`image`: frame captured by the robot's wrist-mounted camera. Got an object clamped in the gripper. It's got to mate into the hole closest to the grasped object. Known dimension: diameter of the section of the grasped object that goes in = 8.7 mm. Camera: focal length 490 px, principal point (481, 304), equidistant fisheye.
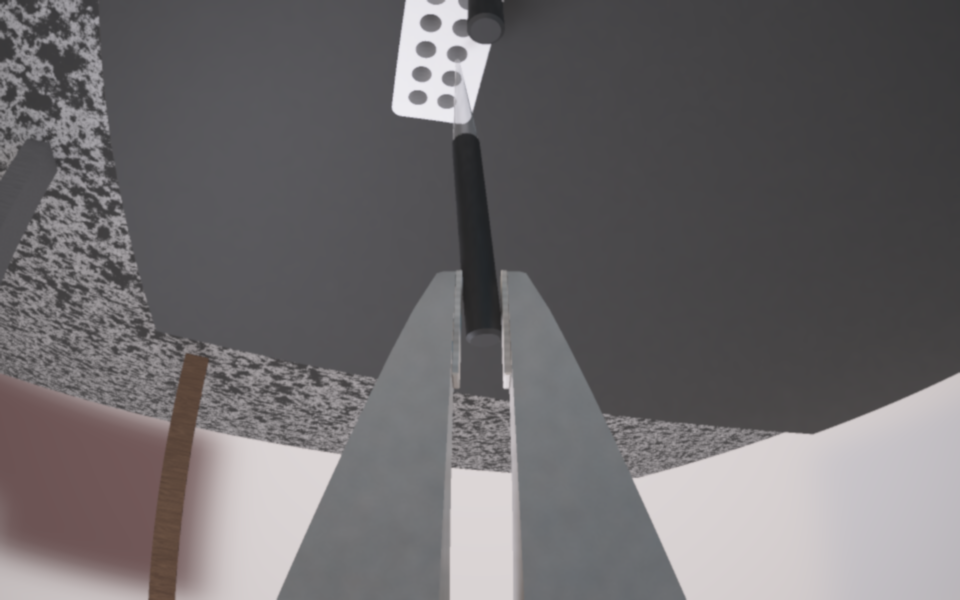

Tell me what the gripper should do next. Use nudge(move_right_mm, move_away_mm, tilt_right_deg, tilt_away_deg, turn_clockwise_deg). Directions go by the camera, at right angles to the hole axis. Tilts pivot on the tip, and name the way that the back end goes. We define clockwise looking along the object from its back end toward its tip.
nudge(-0.4, 0.7, -5, 1, 0)
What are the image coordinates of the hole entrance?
(457, 54)
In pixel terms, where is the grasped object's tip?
(457, 60)
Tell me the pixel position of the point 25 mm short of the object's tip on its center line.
(460, 93)
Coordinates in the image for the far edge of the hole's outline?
(456, 62)
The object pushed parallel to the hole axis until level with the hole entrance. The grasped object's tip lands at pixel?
(458, 53)
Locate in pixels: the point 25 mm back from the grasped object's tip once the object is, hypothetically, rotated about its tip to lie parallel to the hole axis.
(455, 94)
